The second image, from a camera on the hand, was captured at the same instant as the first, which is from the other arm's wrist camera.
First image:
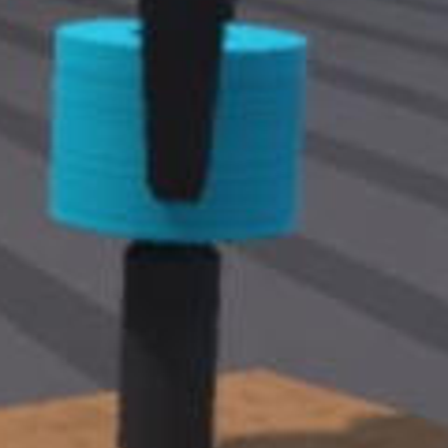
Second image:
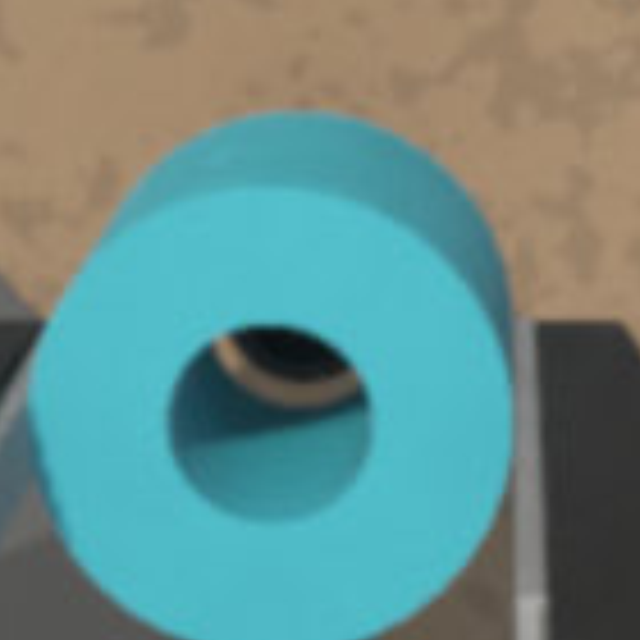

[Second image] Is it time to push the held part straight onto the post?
Yes. It's lined up and straight, so push it straight on.
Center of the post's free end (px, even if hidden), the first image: (173, 236)
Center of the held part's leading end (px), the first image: (173, 219)
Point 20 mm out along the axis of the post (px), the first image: (181, 45)
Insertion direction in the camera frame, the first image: [-0.03, 0.99, 0.13]
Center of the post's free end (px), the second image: (301, 311)
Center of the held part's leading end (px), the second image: (300, 317)
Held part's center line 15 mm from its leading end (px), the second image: (277, 397)
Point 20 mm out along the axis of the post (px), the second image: (271, 417)
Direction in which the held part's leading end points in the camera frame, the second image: [0.00, -0.13, 0.99]
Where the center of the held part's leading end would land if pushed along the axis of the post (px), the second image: (302, 309)
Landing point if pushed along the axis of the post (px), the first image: (172, 236)
